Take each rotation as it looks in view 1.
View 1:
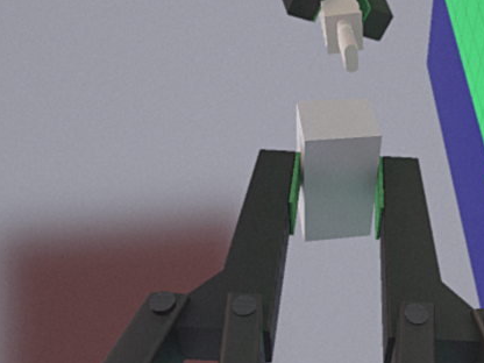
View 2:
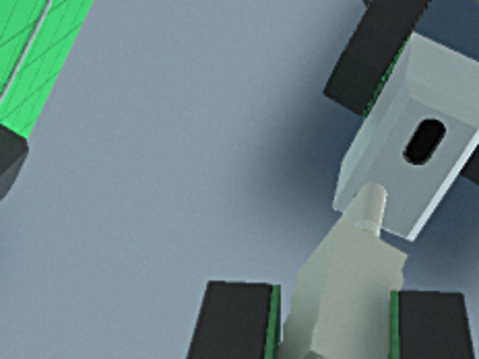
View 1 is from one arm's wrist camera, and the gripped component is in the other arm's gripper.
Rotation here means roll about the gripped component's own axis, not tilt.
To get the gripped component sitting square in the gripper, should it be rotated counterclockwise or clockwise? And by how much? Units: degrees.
Clockwise, 28°

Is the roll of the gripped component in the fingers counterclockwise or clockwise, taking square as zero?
Counterclockwise
